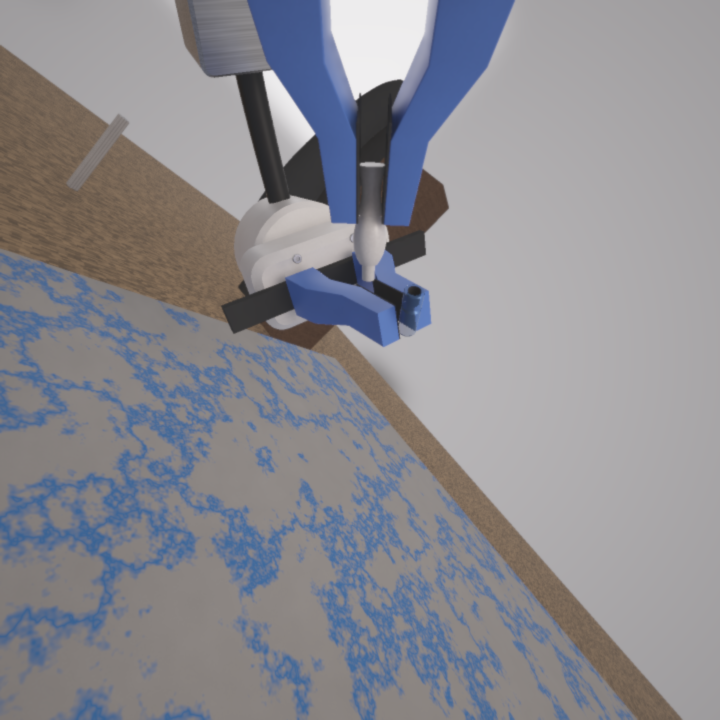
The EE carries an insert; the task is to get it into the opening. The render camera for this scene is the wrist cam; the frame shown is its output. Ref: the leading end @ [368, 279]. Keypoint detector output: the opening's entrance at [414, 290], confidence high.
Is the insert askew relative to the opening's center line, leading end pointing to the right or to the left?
right

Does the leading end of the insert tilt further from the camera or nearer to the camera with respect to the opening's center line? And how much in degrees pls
nearer, 19°

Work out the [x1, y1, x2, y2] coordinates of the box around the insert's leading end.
[361, 276, 374, 281]

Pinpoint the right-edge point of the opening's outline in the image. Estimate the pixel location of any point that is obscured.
[421, 291]

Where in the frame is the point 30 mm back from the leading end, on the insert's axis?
[371, 191]

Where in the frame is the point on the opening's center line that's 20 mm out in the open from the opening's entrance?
[423, 246]

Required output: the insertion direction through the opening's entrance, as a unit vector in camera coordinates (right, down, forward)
[-0.02, 0.59, 0.81]

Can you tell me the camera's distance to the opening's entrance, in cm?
14.0 cm

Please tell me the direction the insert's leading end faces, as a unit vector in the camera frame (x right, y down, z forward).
[-0.02, 0.82, 0.57]

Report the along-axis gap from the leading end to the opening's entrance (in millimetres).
2.9 mm

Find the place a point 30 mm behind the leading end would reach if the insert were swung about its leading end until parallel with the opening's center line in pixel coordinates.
[372, 204]

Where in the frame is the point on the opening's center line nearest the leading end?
[415, 284]

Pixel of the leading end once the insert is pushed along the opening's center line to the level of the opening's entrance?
[367, 284]

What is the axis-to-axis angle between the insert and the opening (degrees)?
19°
